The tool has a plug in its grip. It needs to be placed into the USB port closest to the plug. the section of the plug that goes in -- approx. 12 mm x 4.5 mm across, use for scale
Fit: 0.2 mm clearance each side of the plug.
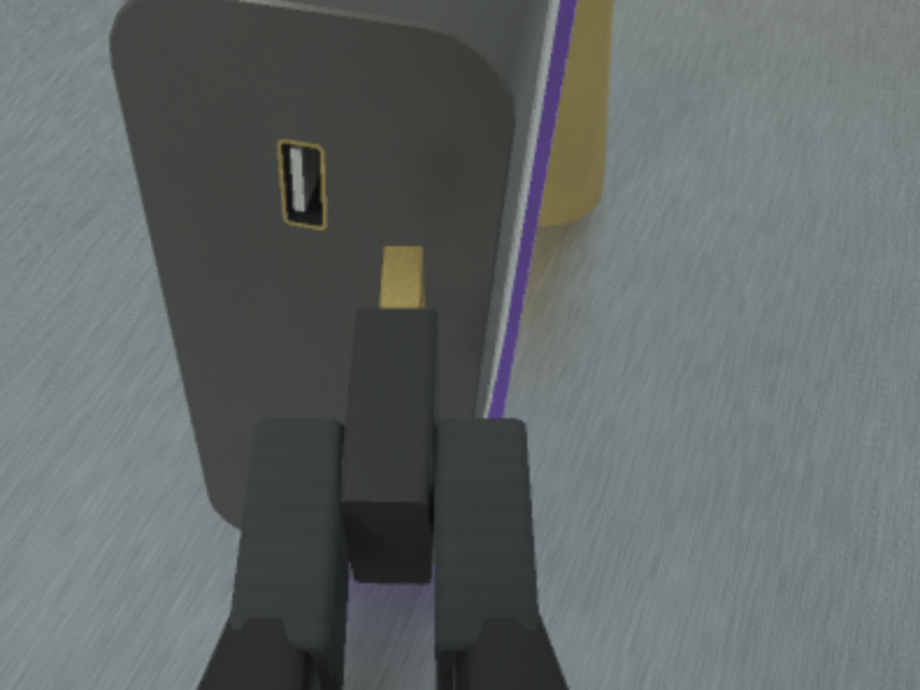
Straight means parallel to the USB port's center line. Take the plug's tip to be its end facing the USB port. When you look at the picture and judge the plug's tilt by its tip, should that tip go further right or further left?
The tip should go further right.

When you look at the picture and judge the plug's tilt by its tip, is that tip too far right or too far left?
The tip is too far left.

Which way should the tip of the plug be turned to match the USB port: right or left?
Right

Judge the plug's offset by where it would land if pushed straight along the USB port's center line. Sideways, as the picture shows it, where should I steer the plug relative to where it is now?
Further left

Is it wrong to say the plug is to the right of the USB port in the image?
No

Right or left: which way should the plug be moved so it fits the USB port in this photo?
left

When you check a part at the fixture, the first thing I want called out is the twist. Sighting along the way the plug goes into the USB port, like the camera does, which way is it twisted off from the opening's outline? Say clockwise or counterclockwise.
counterclockwise
